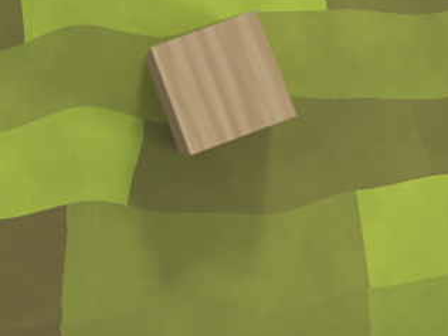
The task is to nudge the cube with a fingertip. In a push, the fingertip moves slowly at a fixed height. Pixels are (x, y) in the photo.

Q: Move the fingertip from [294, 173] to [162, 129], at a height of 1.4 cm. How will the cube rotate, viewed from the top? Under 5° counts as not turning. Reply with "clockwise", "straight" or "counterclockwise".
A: clockwise
